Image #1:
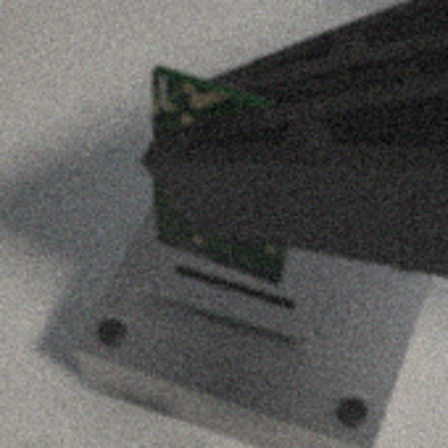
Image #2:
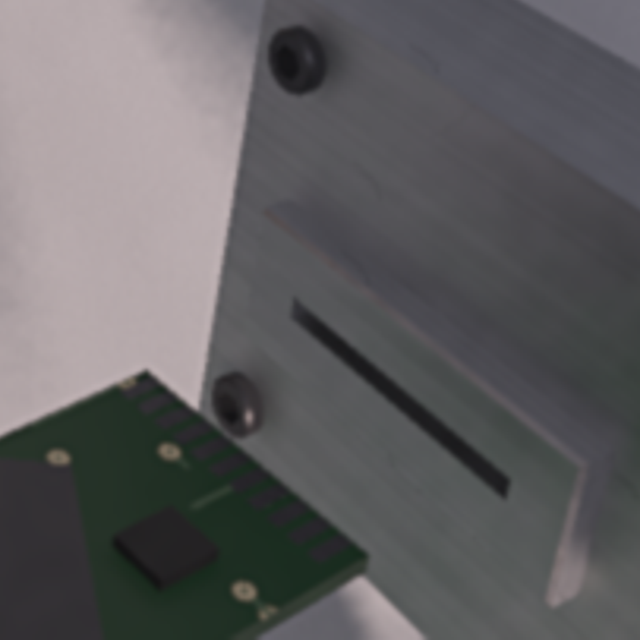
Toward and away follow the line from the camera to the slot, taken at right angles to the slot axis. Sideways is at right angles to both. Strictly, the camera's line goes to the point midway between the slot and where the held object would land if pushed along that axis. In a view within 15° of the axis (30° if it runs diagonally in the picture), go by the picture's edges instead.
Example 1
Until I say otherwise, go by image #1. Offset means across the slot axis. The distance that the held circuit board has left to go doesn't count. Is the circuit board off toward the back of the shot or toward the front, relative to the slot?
Toward the front
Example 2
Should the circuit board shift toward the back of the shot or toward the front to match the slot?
Toward the back
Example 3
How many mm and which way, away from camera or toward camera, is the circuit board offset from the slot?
2.3 mm toward the camera.
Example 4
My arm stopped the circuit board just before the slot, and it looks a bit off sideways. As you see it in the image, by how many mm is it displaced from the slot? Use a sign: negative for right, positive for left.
+2.7 mm
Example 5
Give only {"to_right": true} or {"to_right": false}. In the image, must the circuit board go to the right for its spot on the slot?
{"to_right": true}
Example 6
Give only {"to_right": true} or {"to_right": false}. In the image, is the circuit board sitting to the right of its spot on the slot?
{"to_right": false}
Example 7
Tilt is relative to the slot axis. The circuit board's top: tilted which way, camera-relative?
Toward the camera.
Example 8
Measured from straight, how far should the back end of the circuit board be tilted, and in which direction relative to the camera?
2.1°, away from the camera
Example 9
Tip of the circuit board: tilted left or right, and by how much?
Left by 5.3°
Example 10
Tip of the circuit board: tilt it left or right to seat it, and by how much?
Right by 5.3°
